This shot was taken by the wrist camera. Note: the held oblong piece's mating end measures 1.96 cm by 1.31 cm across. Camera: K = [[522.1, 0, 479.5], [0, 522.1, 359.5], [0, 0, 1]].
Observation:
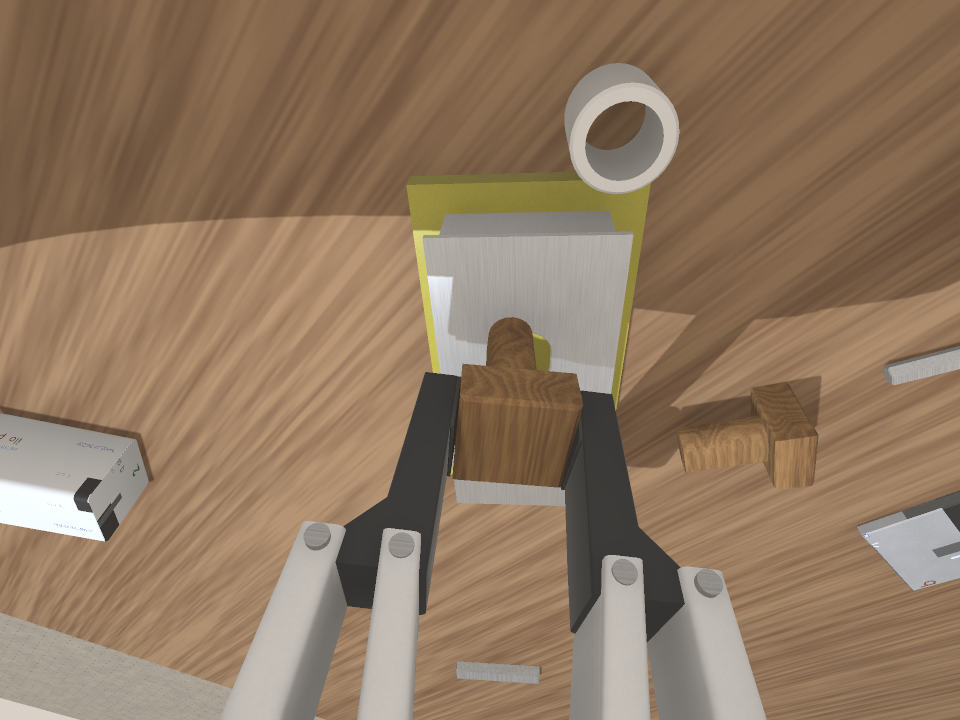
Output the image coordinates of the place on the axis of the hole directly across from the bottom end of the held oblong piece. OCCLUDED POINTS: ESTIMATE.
(528, 365)

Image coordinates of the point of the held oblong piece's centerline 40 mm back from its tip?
(513, 438)

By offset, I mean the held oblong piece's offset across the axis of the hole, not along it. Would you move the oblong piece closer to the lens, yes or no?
No

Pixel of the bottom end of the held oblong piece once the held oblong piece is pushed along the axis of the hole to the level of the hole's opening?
(509, 339)

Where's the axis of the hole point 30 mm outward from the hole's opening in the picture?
(528, 429)

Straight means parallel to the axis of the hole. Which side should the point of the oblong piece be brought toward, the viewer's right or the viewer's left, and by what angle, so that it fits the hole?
The viewer's right, 3°

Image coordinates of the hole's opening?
(528, 359)

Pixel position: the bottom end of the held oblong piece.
(509, 345)

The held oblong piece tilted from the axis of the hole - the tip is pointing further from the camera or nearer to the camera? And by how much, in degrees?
further, 3 deg

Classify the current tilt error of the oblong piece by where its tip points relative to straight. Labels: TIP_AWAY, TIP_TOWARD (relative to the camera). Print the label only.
TIP_AWAY

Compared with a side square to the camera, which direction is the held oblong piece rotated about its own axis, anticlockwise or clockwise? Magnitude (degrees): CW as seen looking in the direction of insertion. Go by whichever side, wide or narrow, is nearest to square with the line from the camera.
clockwise, 9 deg

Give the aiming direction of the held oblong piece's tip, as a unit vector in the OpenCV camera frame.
[0.02, -0.58, 0.81]

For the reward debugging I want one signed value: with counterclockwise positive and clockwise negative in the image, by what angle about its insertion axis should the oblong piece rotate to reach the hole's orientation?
8°
